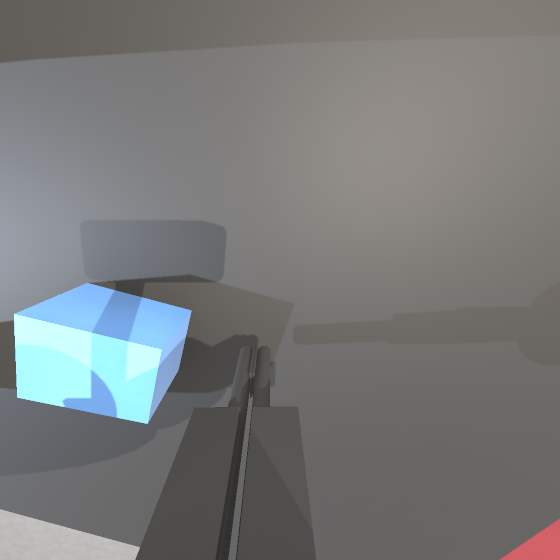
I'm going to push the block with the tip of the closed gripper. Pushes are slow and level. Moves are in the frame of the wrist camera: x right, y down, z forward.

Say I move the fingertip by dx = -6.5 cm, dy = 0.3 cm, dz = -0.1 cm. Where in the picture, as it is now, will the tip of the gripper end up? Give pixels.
(142, 362)

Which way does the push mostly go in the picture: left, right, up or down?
left

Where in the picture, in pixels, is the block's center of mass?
(115, 348)

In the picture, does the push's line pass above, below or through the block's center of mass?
Below it

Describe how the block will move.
It slides, and turns clockwise by about 10° (seen from above).
